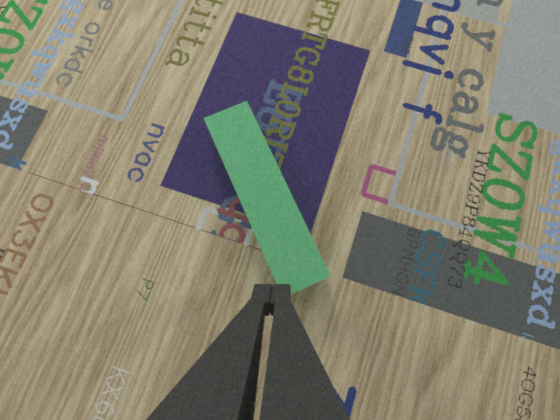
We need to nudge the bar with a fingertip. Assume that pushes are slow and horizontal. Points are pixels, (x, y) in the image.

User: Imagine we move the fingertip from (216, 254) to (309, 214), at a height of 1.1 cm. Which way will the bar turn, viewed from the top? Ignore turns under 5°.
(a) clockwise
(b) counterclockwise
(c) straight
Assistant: b
